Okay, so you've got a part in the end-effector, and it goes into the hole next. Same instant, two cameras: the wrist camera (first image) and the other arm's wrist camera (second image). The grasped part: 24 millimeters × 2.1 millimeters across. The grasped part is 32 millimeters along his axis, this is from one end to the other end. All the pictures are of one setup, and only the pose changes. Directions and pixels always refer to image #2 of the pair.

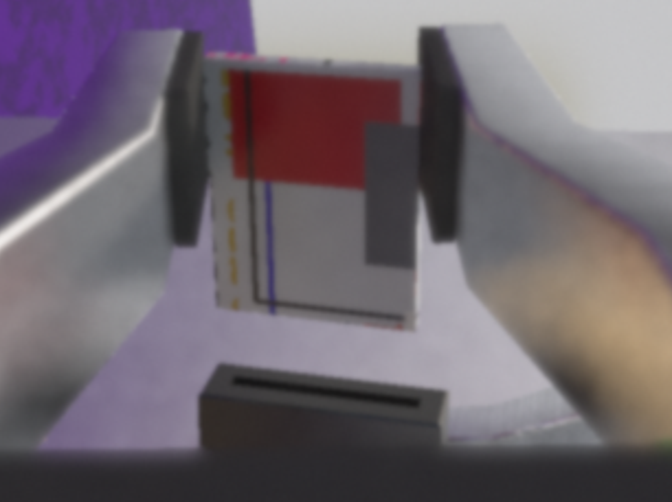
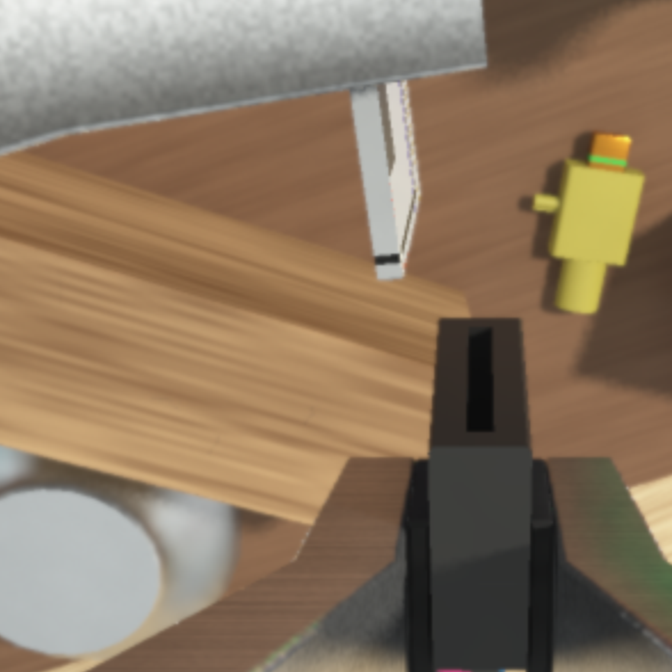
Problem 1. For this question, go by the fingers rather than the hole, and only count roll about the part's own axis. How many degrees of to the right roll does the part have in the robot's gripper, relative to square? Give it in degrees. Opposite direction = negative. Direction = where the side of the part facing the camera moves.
-14
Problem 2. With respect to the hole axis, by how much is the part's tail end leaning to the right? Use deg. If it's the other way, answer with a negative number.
-6
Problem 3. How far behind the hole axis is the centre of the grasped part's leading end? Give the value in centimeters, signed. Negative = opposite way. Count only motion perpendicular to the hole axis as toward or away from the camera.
-0.01
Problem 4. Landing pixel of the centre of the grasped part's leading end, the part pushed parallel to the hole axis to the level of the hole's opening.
[406, 376]

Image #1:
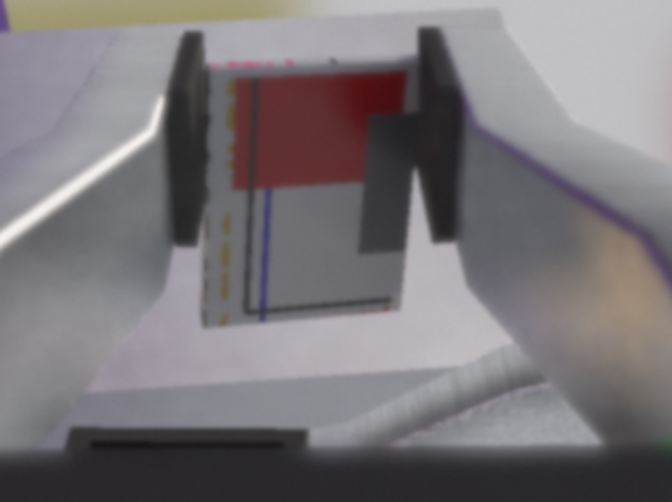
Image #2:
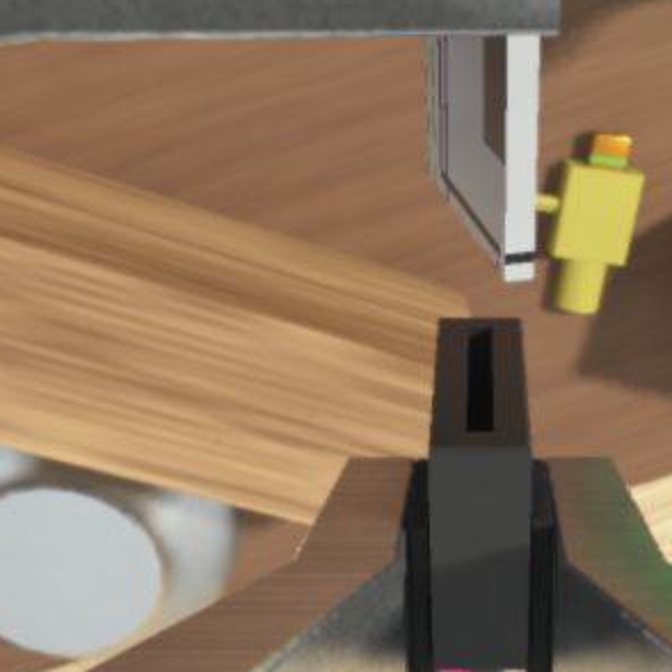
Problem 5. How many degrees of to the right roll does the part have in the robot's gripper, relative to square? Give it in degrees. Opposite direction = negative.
15
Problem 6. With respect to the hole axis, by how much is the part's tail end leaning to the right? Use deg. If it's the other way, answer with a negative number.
0
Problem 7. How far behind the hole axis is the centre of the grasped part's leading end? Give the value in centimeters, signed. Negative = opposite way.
-1.44
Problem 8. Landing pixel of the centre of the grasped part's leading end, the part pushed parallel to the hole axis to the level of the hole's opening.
[476, 443]

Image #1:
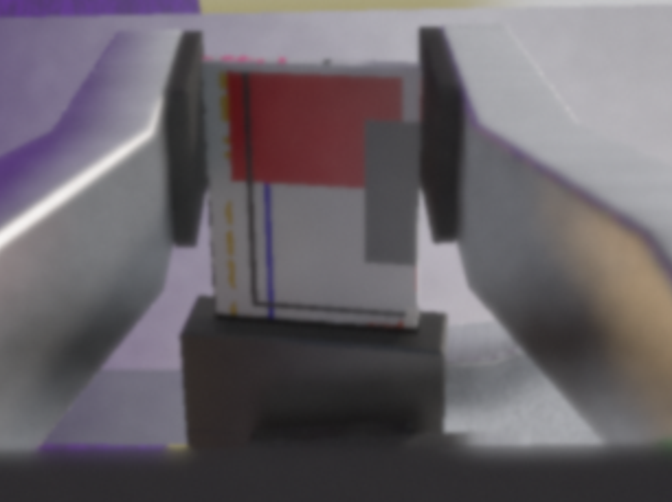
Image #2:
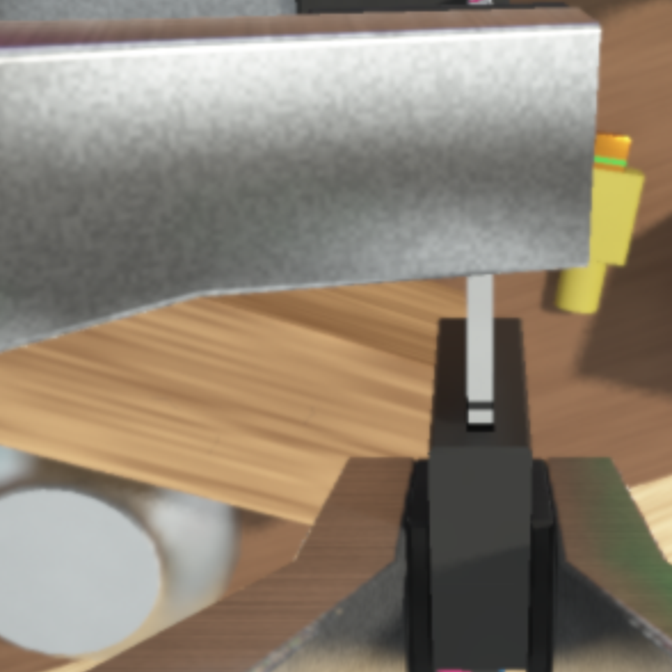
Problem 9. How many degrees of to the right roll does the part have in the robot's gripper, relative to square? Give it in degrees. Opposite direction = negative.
-9
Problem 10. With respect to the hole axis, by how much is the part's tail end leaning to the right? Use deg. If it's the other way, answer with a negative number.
0
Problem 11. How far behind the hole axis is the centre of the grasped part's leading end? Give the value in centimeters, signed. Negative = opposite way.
0.00
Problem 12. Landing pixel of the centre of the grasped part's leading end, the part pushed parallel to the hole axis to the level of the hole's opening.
[480, 375]

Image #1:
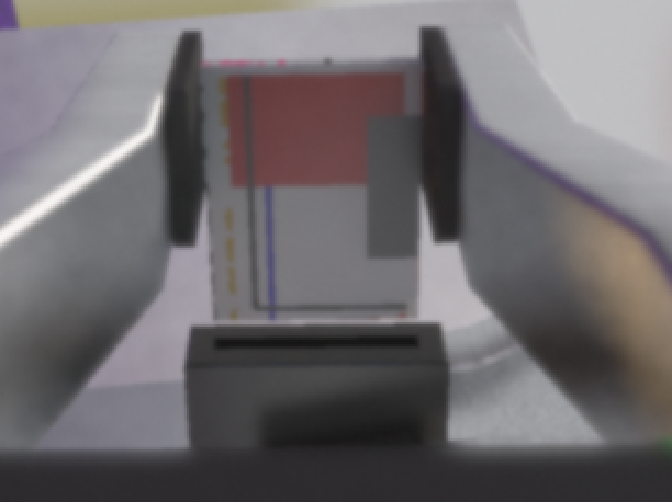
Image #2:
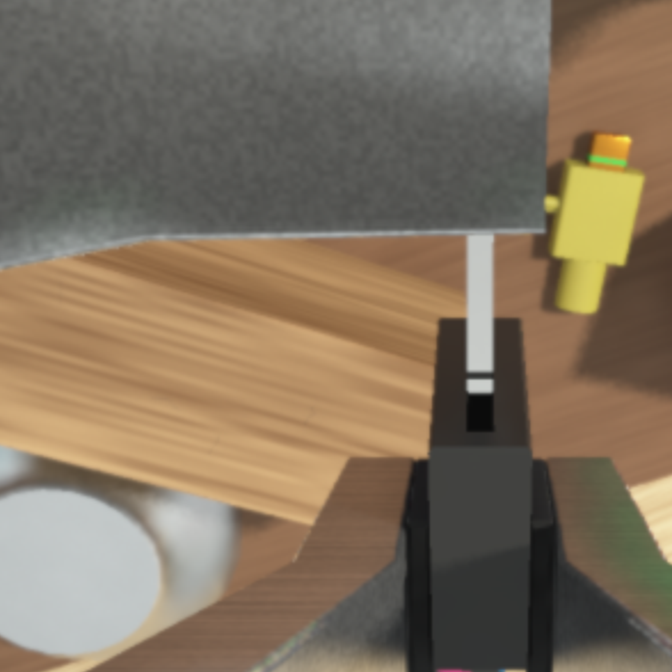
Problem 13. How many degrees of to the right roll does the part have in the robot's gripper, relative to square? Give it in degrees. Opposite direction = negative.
0
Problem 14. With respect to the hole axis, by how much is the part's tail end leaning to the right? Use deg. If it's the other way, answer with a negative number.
0
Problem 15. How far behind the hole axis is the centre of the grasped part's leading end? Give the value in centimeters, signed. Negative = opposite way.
0.00
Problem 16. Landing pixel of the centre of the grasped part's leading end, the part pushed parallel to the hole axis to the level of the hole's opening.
[480, 375]

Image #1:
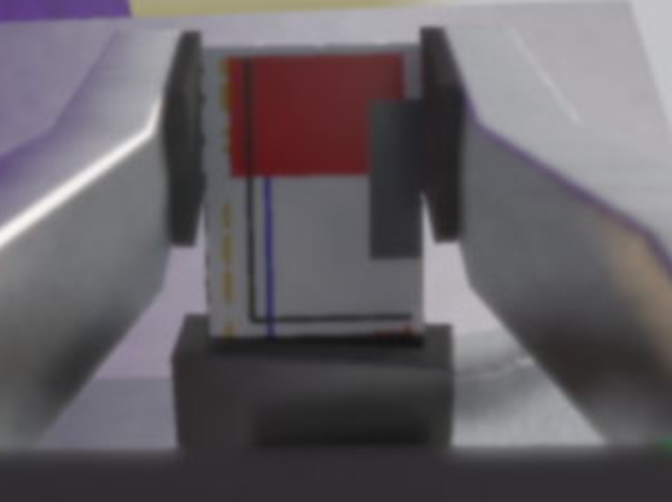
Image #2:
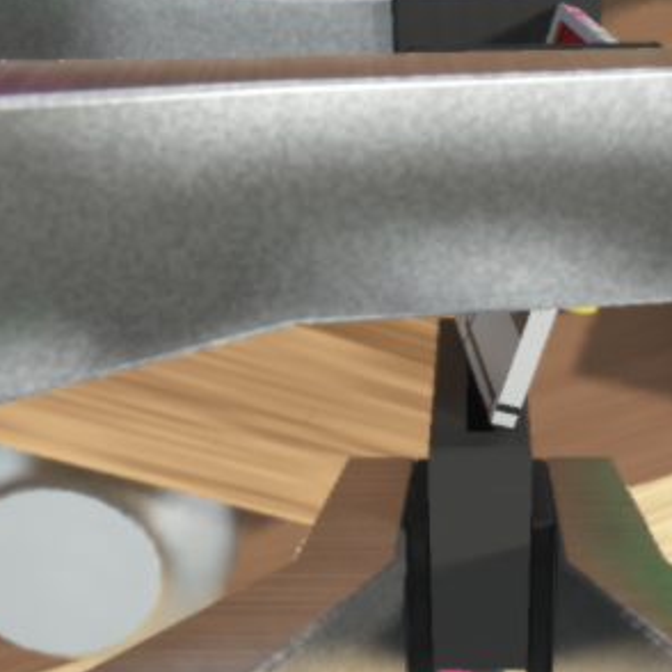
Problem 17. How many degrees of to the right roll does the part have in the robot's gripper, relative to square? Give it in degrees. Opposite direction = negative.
3
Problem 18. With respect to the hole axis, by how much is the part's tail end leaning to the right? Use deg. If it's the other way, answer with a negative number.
18
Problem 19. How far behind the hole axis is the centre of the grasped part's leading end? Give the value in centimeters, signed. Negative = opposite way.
-0.01
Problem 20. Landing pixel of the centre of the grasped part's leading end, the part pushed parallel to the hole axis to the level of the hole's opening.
[481, 375]

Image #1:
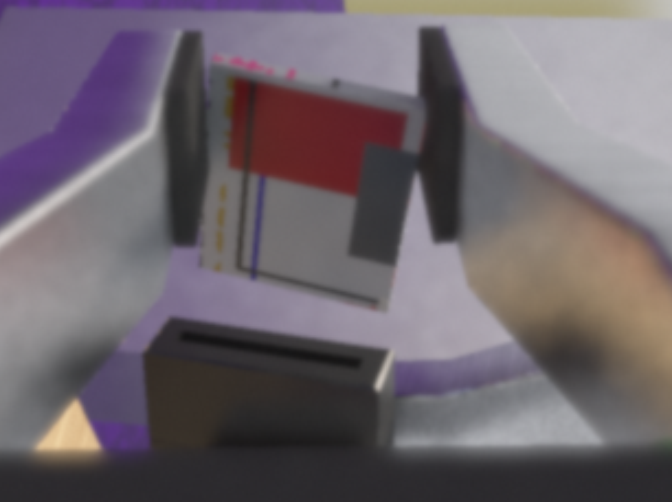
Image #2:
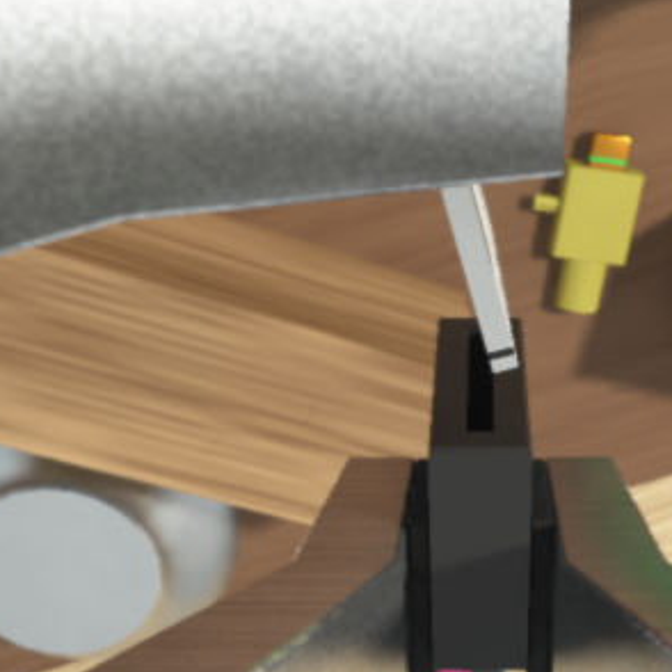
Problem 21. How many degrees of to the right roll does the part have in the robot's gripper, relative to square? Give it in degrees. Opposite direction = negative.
-14
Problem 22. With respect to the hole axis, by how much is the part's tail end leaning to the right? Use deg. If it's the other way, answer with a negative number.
-14
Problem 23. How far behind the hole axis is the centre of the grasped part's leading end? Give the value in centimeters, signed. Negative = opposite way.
-0.34
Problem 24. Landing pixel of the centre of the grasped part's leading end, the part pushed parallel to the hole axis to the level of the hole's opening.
[492, 389]
